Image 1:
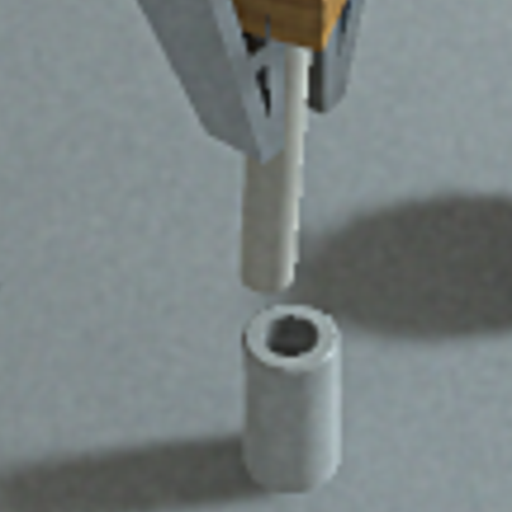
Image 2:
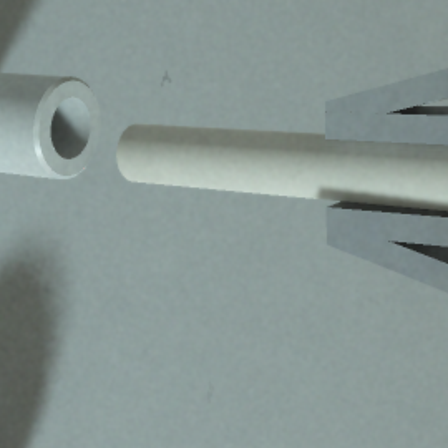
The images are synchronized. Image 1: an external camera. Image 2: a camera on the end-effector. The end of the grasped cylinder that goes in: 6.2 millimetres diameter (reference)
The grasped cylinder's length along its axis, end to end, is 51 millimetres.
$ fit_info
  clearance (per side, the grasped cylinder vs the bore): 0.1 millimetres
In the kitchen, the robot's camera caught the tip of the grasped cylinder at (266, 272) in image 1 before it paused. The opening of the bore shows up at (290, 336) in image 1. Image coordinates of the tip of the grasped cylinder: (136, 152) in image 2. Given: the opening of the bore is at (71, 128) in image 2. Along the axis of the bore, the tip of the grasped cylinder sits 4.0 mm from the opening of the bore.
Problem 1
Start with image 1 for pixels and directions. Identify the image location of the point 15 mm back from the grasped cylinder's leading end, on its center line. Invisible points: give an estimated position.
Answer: (272, 183)

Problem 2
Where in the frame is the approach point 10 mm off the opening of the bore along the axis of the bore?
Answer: (290, 272)

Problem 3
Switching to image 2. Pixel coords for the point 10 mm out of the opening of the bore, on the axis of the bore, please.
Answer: (149, 135)

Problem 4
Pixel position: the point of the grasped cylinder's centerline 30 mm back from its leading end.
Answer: (381, 170)

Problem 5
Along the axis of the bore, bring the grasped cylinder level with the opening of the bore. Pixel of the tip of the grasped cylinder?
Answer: (106, 149)

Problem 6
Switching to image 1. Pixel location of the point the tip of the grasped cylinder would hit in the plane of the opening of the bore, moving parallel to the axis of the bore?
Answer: (266, 297)

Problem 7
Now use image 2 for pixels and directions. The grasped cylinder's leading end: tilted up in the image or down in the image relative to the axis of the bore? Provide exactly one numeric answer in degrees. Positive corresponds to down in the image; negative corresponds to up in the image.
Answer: 1

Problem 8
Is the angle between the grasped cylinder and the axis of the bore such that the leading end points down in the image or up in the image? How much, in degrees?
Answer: down, 1 degree

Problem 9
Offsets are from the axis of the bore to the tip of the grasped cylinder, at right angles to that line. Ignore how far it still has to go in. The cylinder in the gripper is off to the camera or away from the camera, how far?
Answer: Away from the camera, 6.4 mm.

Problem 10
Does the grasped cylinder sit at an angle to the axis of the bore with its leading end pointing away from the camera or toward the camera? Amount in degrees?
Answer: away, 6 degrees

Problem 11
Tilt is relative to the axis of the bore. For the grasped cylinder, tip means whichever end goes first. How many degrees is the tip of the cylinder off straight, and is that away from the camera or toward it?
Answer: 6°, away from the camera
